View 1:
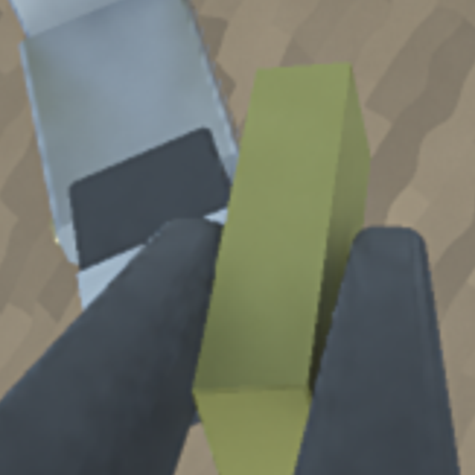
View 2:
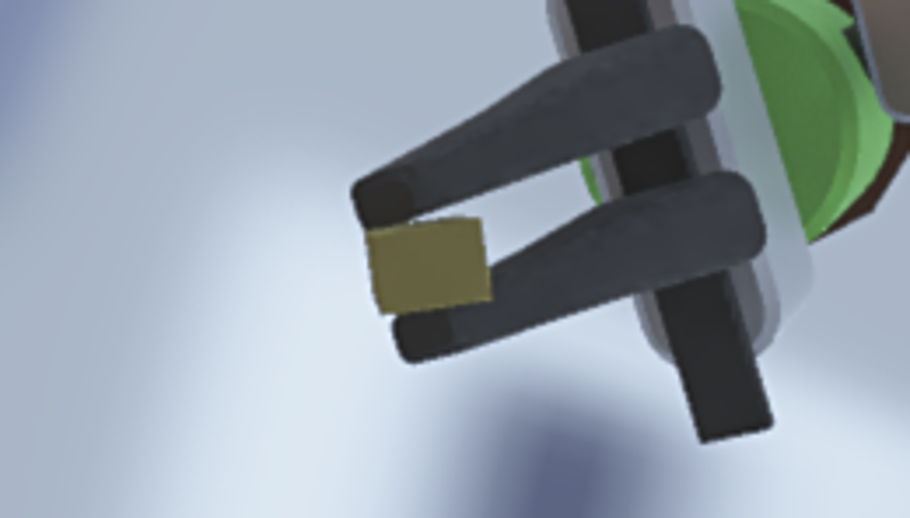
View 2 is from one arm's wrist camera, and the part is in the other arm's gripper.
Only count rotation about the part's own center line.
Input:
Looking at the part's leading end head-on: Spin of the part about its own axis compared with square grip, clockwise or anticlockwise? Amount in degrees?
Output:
9° clockwise
